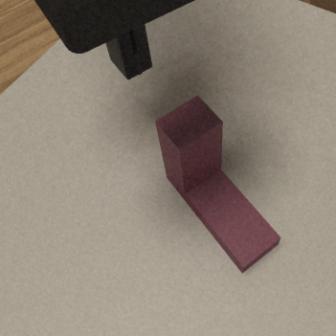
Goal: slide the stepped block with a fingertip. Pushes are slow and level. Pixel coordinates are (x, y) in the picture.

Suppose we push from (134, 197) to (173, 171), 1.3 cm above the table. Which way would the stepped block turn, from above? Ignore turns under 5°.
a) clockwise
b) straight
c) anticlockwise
a
